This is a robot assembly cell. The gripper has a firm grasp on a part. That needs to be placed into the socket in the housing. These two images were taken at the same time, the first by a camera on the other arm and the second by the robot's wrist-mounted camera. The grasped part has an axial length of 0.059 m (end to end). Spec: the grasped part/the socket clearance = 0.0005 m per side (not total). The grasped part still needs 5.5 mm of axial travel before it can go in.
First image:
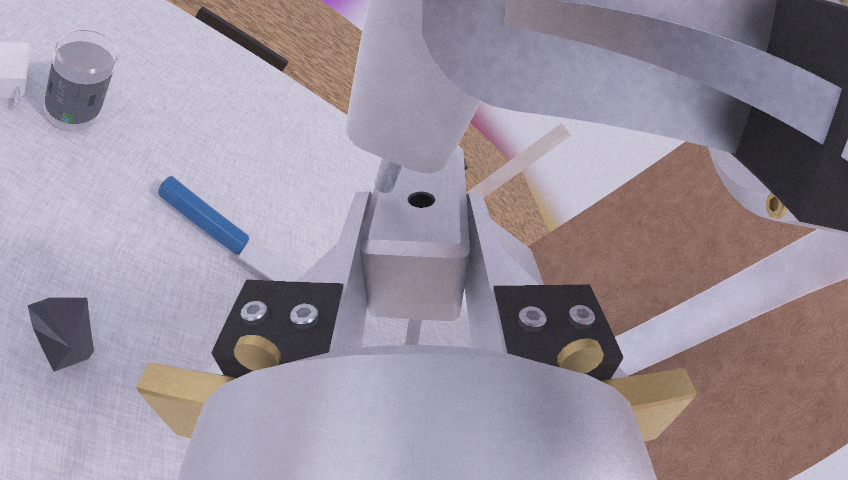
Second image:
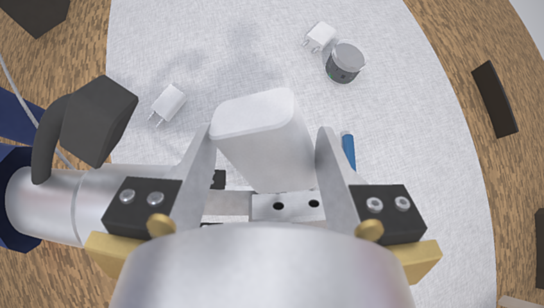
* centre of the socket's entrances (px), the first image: (423, 176)
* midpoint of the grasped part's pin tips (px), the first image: (398, 155)
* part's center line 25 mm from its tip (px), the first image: (427, 74)
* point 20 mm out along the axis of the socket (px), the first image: (425, 98)
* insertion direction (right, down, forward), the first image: [-0.02, 0.74, 0.67]
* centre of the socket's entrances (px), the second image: (296, 204)
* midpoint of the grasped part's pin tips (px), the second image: (295, 189)
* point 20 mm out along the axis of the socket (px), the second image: (298, 175)
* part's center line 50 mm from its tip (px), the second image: (258, 128)
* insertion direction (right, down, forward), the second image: [0.02, 0.82, 0.57]
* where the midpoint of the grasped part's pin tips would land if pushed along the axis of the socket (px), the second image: (294, 196)
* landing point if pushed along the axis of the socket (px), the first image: (399, 175)

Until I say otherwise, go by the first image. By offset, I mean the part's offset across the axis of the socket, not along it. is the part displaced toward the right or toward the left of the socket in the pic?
toward the left

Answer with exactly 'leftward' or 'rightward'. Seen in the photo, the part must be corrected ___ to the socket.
rightward

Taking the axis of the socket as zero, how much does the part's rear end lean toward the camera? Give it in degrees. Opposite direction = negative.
22.2

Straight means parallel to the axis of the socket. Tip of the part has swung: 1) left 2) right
1

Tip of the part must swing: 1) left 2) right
2

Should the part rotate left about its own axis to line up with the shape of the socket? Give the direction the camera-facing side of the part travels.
no

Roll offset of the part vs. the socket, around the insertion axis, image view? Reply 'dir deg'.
cw 11.9

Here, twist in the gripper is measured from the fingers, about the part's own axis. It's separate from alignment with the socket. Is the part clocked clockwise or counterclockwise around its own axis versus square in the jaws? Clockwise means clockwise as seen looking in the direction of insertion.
clockwise
